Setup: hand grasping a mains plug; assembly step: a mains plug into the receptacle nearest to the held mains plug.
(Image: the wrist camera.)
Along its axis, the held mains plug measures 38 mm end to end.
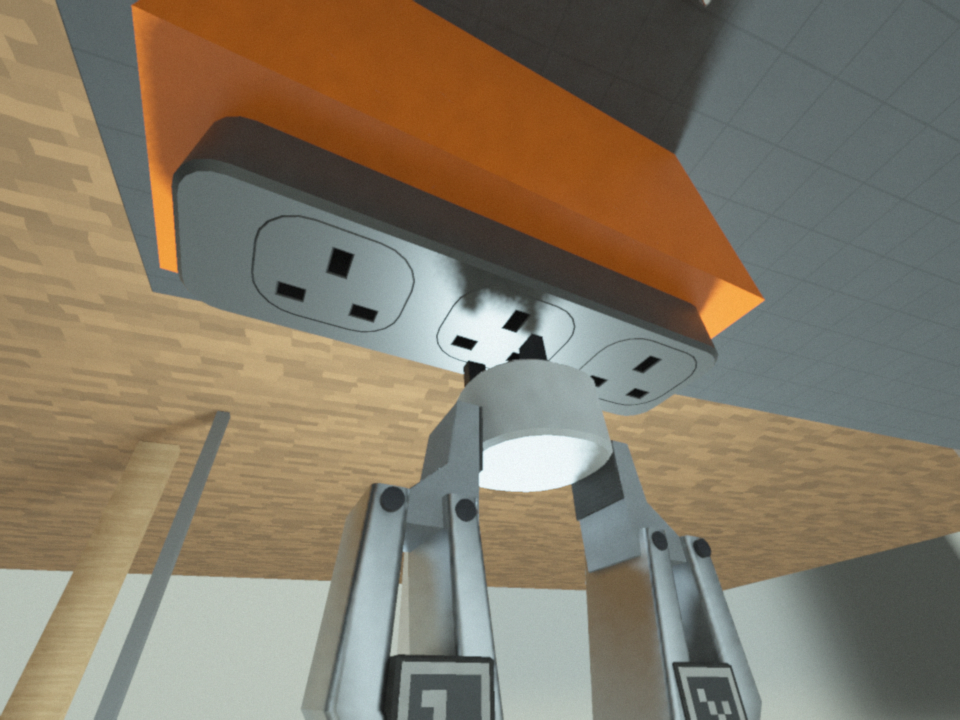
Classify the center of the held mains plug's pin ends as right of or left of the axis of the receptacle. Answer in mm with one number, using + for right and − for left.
4
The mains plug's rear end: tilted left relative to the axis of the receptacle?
no
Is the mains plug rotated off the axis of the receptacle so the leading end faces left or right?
left
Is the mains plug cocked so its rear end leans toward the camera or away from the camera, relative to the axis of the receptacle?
away
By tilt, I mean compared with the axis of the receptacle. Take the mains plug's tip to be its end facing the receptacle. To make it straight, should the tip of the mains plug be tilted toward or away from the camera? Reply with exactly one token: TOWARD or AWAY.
AWAY
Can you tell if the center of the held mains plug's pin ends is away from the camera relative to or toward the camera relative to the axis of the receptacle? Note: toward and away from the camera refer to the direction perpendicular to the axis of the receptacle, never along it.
toward
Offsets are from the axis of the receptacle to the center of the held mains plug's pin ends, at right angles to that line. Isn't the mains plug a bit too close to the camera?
Yes
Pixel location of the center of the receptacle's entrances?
(505, 335)
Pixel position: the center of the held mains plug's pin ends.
(517, 354)
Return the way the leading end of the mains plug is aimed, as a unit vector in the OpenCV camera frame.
[-0.08, -0.80, 0.59]
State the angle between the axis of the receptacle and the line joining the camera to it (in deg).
49°
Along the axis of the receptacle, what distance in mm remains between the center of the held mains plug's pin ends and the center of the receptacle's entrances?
11 mm
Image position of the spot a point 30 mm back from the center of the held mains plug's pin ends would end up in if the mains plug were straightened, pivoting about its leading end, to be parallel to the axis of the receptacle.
(526, 439)
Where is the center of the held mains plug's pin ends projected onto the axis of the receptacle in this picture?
(507, 361)
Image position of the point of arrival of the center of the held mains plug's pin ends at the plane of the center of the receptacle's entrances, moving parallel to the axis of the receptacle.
(515, 328)
